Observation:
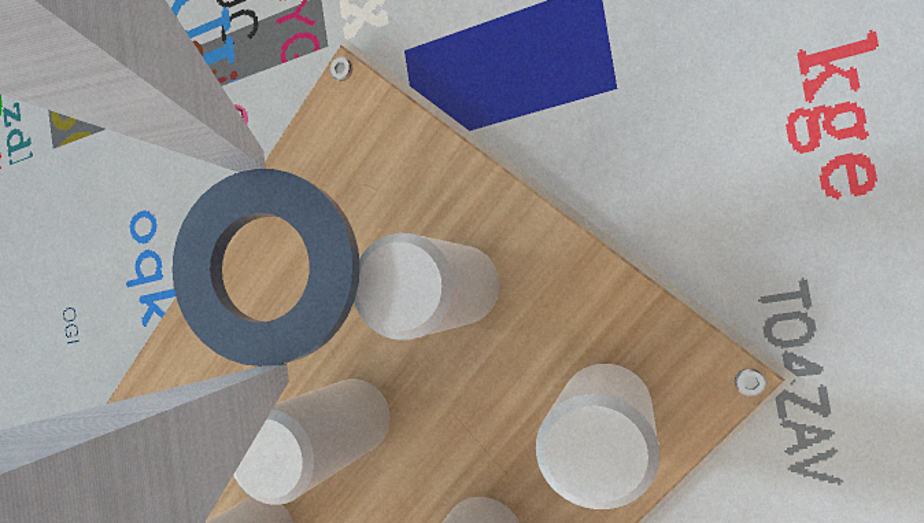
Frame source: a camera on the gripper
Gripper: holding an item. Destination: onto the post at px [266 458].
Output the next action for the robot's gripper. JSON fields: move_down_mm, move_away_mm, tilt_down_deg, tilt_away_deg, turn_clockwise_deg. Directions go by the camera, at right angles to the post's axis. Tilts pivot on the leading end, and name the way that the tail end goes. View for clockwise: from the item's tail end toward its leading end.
{"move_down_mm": 41.7, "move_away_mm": 12.8, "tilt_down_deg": 1, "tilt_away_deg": 5, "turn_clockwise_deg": 0}
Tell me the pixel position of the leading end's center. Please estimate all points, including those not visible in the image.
[269, 269]
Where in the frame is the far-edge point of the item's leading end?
[187, 291]
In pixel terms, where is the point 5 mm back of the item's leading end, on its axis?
[259, 268]
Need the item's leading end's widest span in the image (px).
190
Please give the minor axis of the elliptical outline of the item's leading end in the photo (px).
173
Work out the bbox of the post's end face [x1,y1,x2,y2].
[231, 419, 302, 498]
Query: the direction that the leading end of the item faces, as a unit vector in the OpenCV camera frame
[0.31, -0.03, 0.95]
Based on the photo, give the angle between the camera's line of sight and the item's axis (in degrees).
24
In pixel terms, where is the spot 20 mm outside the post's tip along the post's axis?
[218, 481]
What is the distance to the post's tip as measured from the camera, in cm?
16.5 cm
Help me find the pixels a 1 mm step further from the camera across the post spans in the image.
3.7
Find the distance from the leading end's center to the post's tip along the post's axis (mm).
2.0
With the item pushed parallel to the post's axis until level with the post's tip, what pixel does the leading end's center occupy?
[273, 269]
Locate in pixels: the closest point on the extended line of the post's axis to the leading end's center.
[261, 460]
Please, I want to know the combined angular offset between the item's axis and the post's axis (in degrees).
5
